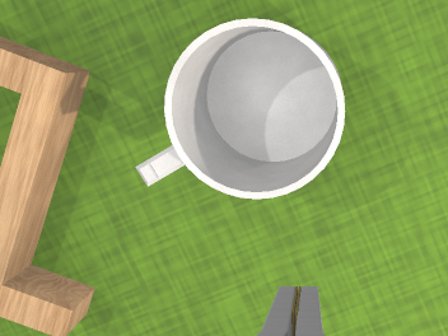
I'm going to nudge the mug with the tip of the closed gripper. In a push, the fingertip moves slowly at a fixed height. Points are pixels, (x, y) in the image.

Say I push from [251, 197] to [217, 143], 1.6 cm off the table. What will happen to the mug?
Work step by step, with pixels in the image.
In the image, it goes mostly up.
The center of mass is at [257, 107]. Projected to the push's height, it's at [261, 104].
The push's line passes left of the center of mass.
Pushing up, left of the center of mass, turns it clockwise.
Answer: It slides, and turns clockwise by about 15° (seen from above).
